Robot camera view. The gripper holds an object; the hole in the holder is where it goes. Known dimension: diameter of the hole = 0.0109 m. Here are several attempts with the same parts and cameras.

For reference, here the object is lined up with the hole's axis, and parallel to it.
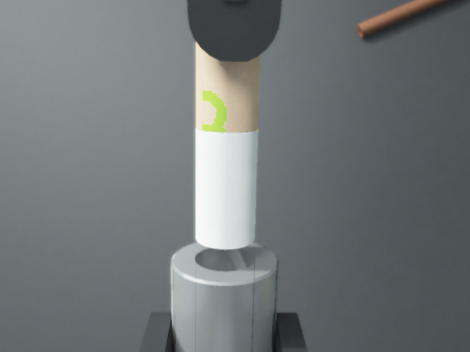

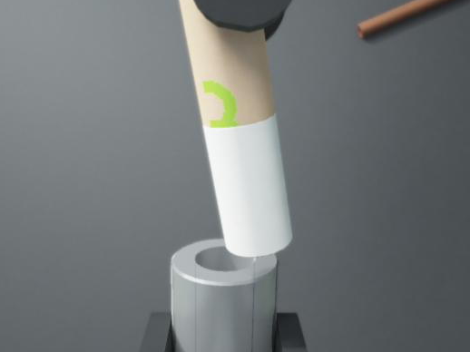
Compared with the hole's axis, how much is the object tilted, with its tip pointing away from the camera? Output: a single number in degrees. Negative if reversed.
6
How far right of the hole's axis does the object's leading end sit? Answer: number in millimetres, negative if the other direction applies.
5.7
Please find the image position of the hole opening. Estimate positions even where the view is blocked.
(225, 258)
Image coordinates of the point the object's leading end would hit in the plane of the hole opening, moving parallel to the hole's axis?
(257, 282)

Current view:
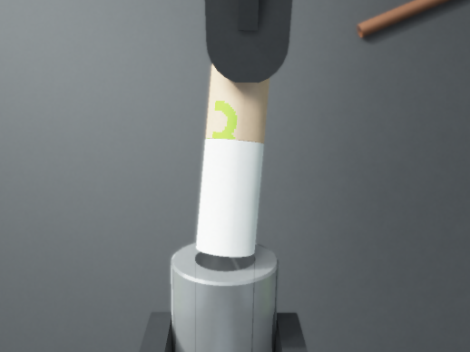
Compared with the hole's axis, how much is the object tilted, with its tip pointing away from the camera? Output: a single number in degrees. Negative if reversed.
-12
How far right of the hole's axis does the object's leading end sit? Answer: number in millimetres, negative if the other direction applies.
0.0
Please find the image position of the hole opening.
(225, 258)
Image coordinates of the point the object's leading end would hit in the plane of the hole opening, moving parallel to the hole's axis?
(225, 257)

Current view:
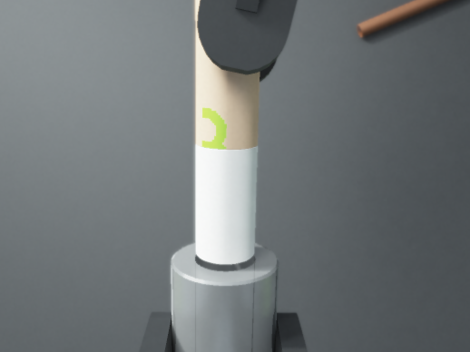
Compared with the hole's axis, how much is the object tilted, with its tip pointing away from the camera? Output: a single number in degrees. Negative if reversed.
0
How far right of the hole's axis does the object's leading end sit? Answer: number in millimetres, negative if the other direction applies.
0.0
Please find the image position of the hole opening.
(225, 258)
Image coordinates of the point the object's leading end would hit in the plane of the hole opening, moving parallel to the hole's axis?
(225, 258)

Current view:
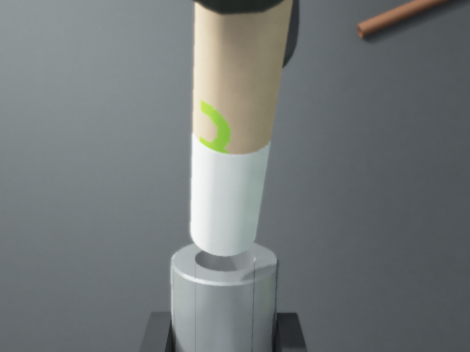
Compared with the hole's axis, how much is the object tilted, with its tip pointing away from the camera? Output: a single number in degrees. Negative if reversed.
27
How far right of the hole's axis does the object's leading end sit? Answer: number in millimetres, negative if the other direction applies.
-0.3
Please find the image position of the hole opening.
(225, 258)
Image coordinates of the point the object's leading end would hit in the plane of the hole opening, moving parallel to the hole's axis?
(222, 274)

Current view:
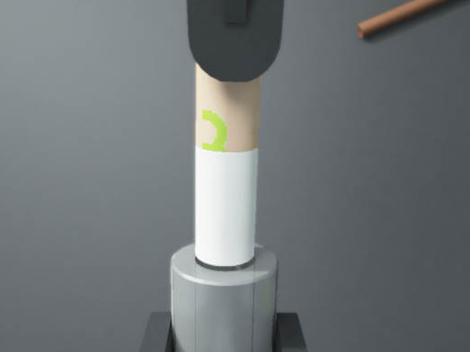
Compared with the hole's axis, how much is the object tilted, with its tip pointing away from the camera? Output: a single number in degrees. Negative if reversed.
1
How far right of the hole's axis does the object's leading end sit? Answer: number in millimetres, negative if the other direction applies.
-0.1
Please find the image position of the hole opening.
(225, 258)
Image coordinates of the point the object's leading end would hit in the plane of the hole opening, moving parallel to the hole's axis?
(224, 258)

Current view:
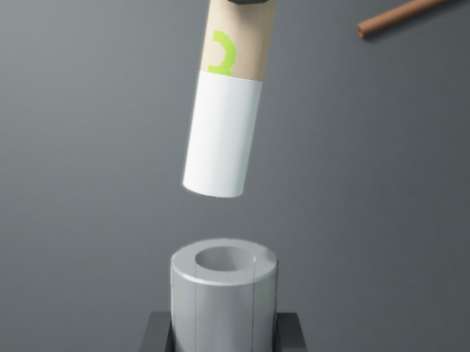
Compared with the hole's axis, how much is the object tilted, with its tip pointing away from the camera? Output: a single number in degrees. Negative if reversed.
1
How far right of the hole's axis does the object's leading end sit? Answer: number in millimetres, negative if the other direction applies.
-2.3
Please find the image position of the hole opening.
(225, 258)
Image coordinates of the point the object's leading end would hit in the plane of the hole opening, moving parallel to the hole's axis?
(212, 255)
